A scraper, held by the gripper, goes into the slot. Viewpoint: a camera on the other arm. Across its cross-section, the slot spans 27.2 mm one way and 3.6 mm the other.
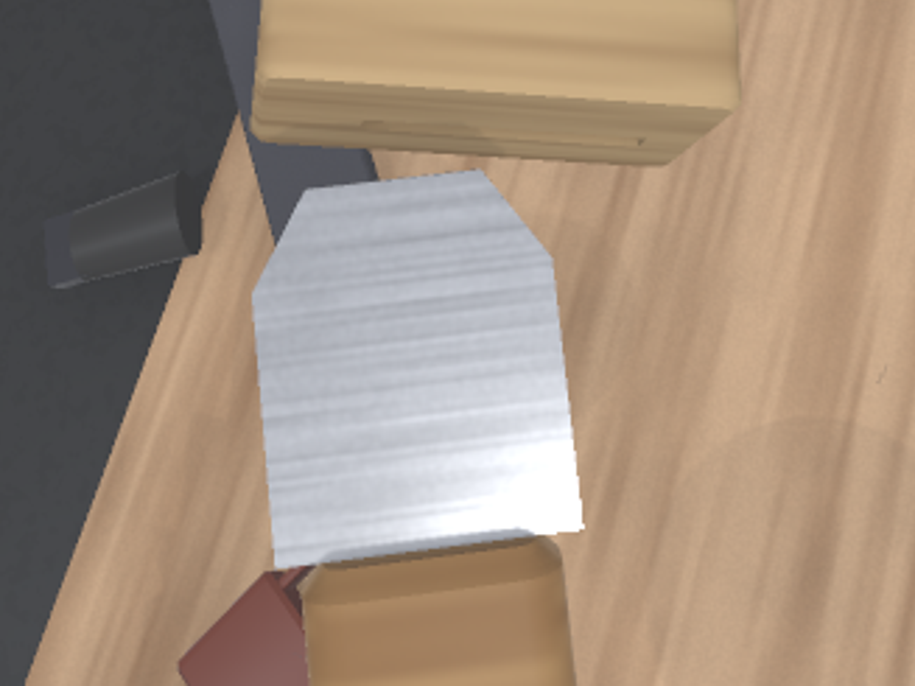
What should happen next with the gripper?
Swing the scraper's rear end 8° left and 16° closer to the camera, pivoting on its tip. Twist it 8° clockwise, as seen from its rear end. Shift the scraper 10 mm right and 11 mm farther from the camera. Then push it straight in.
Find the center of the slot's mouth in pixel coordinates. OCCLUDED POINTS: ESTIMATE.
[503, 133]
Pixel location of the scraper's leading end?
[393, 179]
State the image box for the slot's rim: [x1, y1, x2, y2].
[359, 119, 647, 147]
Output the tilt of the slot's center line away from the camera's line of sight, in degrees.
76
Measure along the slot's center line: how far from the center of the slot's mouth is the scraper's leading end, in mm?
7 mm
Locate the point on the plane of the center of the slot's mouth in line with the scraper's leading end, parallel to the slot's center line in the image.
[397, 99]
